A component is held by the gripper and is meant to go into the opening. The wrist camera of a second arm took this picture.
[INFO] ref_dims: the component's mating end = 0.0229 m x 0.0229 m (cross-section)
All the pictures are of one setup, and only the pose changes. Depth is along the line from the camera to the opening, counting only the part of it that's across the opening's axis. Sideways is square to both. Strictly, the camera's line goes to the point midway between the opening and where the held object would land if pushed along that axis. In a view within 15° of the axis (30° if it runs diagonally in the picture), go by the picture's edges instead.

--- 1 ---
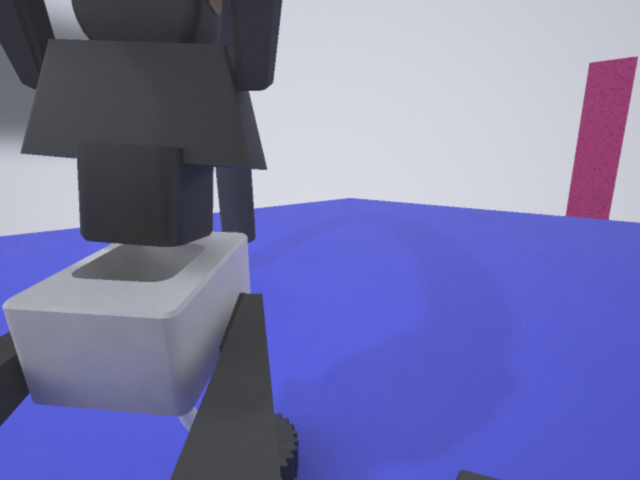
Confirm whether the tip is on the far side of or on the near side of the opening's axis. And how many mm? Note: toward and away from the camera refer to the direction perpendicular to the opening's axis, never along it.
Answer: 0 mm
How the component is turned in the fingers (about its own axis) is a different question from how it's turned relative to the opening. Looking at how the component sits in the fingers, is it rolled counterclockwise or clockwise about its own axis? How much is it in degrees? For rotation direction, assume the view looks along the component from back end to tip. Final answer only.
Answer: 0 deg
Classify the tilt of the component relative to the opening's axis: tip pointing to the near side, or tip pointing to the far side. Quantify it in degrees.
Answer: near side, 8 deg
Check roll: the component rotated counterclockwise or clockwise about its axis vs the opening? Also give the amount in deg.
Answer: 0 deg
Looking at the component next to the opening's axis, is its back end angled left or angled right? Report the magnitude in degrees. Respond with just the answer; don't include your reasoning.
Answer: right, 7 deg
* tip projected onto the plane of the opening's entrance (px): (156,257)

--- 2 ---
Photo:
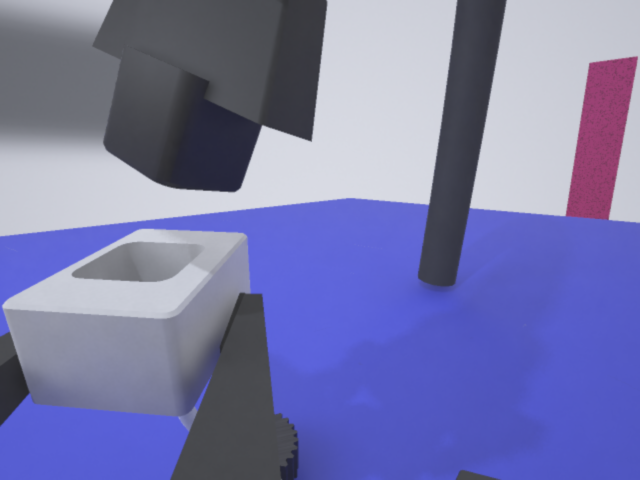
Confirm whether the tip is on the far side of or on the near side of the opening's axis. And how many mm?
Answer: near side, 4 mm
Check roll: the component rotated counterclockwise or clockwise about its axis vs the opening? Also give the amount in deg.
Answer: clockwise, 26 deg
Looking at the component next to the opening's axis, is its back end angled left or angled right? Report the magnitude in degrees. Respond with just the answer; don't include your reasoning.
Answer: right, 20 deg
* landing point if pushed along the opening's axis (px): (186,259)

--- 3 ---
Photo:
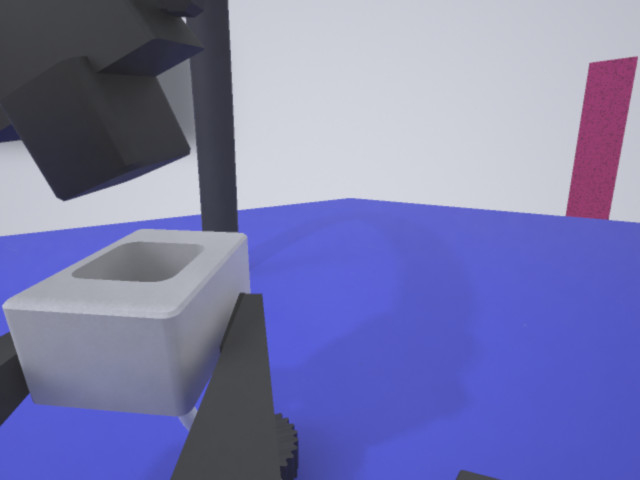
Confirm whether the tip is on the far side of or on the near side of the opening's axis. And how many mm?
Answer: 0 mm
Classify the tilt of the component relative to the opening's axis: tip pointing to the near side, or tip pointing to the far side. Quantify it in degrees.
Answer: near side, 12 deg
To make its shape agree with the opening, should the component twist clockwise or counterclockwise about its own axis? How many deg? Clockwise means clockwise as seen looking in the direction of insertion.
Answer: counterclockwise, 8 deg
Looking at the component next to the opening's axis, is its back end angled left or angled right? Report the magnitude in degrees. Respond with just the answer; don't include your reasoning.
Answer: left, 18 deg
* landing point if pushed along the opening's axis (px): (144,259)

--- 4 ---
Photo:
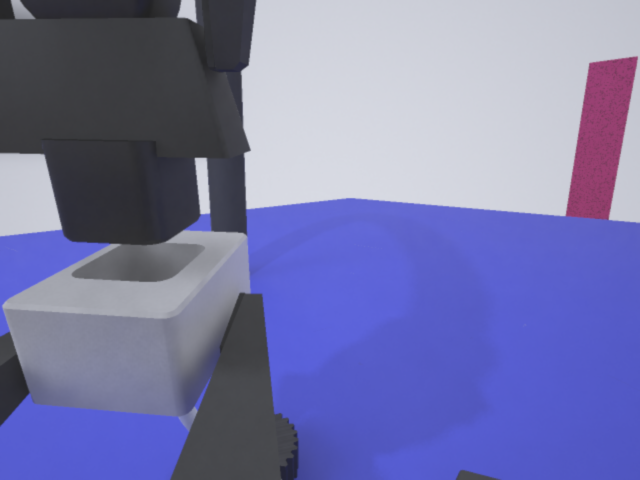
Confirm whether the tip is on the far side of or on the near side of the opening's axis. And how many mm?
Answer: 0 mm
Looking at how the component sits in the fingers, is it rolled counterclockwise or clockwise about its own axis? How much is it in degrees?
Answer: 0 deg
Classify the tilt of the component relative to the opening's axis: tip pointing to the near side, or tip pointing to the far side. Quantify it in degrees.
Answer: 0 deg
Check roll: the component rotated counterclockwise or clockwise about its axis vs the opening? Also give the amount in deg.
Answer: 0 deg
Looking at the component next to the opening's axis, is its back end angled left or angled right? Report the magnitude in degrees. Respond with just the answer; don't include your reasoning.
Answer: 0 deg
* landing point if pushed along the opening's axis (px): (144,259)

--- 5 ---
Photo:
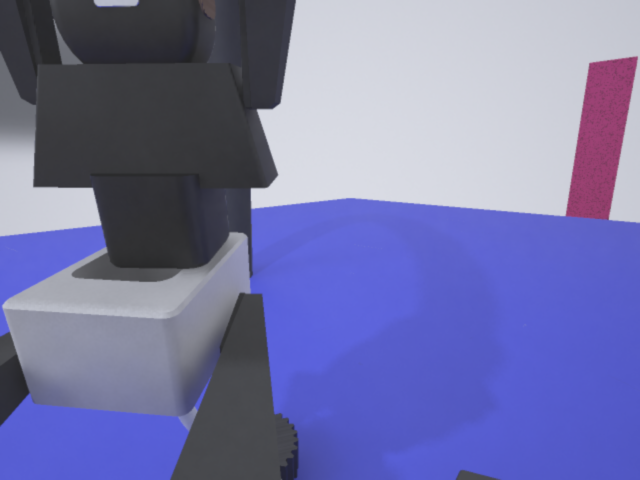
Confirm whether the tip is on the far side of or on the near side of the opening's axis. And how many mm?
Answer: far side, 1 mm
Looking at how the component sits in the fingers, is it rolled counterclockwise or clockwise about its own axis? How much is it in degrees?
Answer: counterclockwise, 3 deg
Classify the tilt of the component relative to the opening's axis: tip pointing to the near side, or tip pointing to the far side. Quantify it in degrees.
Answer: far side, 1 deg
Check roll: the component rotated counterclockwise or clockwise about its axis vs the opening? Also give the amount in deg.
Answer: counterclockwise, 3 deg
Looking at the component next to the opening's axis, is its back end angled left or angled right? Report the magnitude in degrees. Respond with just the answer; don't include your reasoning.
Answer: left, 1 deg
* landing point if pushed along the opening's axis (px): (176,254)

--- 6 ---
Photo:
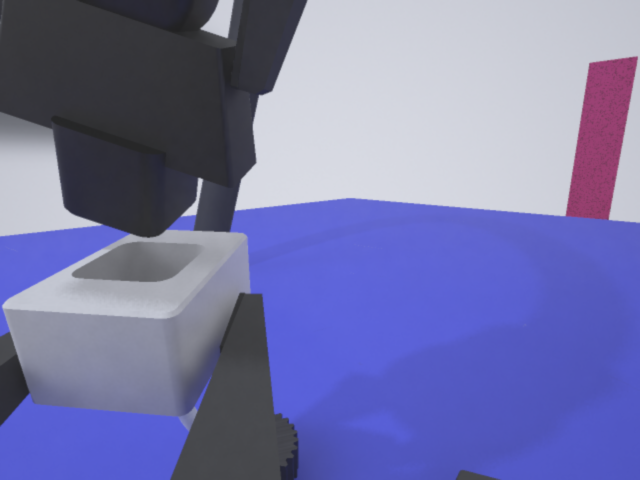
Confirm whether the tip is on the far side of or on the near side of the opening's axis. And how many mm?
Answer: far side, 7 mm
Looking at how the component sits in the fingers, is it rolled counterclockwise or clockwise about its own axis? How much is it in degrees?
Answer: counterclockwise, 1 deg
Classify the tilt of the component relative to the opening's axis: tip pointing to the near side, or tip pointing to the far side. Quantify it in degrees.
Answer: far side, 20 deg
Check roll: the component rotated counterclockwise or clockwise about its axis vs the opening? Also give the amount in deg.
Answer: clockwise, 2 deg
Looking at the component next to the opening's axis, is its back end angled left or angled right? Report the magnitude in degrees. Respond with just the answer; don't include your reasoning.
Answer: right, 6 deg
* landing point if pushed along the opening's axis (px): (143,250)

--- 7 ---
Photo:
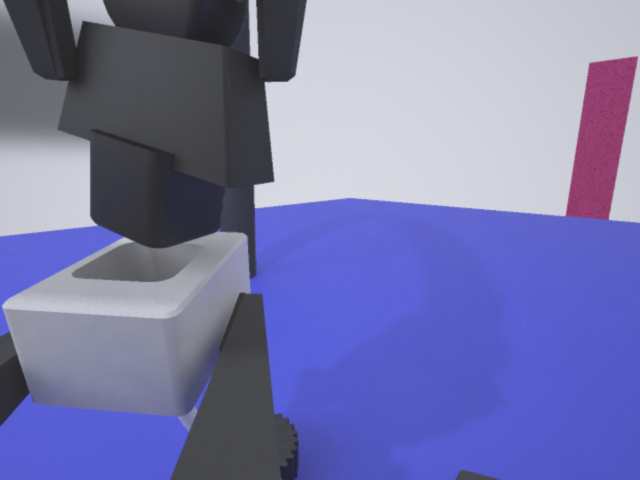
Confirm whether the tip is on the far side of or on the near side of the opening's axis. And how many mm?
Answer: far side, 3 mm
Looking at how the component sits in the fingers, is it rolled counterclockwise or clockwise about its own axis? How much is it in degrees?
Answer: clockwise, 19 deg
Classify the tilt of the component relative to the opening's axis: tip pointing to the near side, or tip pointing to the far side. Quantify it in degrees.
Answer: far side, 6 deg
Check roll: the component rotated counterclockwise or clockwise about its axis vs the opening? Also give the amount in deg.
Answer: clockwise, 20 deg
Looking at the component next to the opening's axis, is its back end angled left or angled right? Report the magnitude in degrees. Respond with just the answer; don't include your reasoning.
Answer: right, 10 deg
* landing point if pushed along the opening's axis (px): (163,252)

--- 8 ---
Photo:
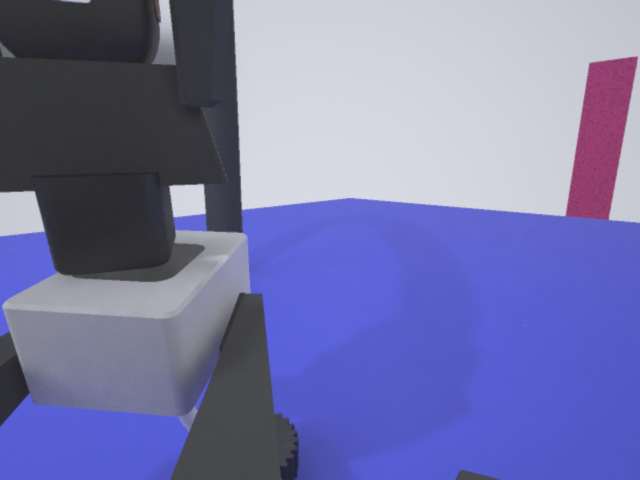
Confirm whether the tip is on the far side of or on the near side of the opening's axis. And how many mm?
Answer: far side, 3 mm
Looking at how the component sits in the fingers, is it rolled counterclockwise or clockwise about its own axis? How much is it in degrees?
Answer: counterclockwise, 22 deg
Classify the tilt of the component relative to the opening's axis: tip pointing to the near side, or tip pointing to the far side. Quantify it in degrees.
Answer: 0 deg
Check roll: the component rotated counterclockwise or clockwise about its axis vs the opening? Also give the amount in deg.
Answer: counterclockwise, 22 deg
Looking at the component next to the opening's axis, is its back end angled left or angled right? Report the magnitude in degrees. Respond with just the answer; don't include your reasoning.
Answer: 0 deg
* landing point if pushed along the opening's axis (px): (124,258)
